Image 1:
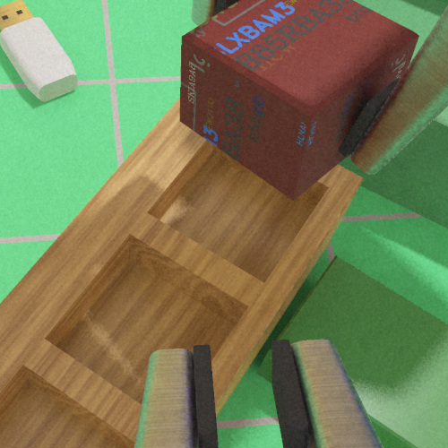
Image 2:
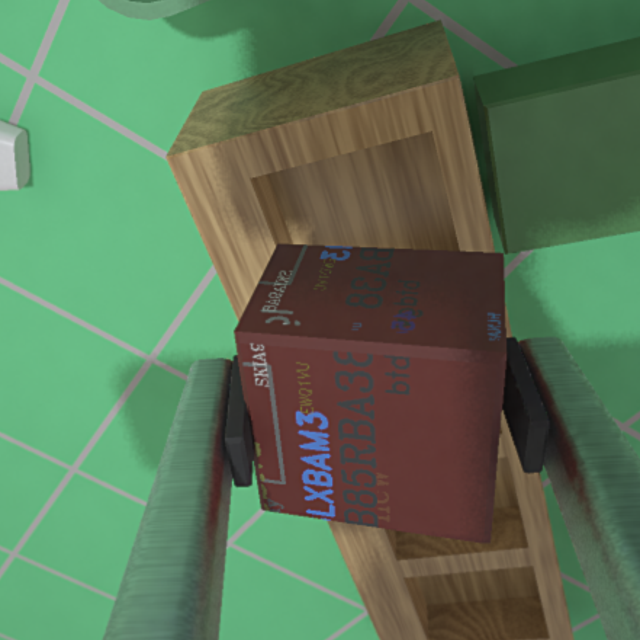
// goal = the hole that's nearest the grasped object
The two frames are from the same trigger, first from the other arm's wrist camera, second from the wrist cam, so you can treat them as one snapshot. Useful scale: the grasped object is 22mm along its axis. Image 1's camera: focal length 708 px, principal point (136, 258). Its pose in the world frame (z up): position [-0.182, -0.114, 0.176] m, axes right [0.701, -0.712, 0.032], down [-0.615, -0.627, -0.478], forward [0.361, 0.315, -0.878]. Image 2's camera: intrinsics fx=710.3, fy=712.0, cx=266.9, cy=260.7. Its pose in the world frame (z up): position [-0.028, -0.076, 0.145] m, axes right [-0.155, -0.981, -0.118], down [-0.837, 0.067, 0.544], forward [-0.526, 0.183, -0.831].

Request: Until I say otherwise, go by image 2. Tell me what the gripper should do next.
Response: Tilt the grasped object's rear end 8° right and 2° to the far side, pivoting on its leading end. Roll it 13° counterclockwise, as seen from its rear end. Move the grasped object 4.0 mm left and 1.5 mm to the far side. Then push it straight in.
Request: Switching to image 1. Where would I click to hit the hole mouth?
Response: (239, 199)
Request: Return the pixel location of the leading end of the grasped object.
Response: (283, 124)
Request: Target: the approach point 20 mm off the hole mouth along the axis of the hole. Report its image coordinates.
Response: (254, 148)
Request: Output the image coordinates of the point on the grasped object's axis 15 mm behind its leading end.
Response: (294, 64)
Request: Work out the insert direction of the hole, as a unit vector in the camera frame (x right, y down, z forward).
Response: [-0.03, 0.48, 0.88]
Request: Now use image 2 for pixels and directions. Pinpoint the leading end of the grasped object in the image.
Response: (388, 334)
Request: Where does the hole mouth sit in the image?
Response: (361, 234)
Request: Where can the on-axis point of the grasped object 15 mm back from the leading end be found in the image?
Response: (374, 405)
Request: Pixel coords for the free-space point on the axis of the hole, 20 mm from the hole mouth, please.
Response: (361, 299)
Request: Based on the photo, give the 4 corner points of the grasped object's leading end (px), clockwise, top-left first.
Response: (286, 246), (495, 255), (484, 417), (301, 398)
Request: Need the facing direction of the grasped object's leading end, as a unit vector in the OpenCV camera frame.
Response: [0.26, -0.51, 0.82]
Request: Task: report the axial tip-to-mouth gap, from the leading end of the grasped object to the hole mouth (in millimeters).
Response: 30.7
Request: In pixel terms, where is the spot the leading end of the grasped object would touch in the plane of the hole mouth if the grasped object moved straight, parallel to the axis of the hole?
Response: (384, 226)
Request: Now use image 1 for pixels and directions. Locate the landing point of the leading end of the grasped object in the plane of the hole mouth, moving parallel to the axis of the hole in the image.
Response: (255, 207)
